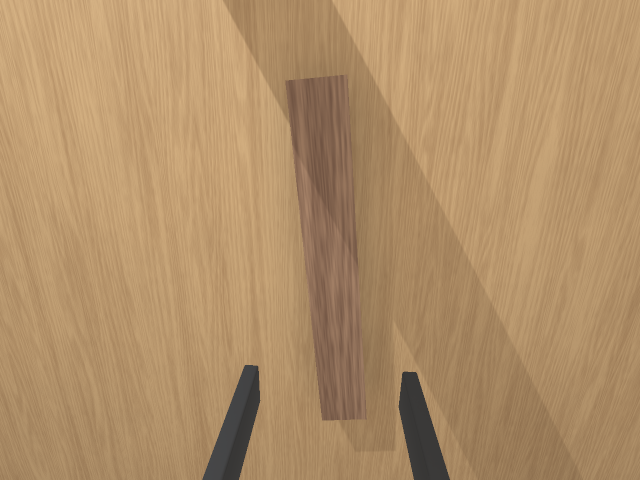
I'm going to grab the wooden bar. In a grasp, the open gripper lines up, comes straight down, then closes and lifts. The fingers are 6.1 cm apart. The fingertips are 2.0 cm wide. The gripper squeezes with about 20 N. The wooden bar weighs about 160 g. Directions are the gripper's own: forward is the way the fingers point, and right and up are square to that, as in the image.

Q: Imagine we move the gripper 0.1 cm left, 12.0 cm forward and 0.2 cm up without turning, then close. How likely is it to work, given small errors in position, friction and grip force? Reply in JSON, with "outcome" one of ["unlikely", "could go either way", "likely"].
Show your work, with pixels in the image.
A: Open fingertips: (290, 268) and (371, 271)
Their height above the table: 0.8 cm
Way in: clear.
The fingers overlap it by 2.2 cm from their tips.
Width at the pads: 3.7 cm
Once gripped, the pads press on it about 5° from head-on.
Weight: about 160 g
Center of mass: (332, 268), 0.4 cm horizontally from the middle of where it's gripped
The pads can hold that.
Answer: {"outcome": "likely"}
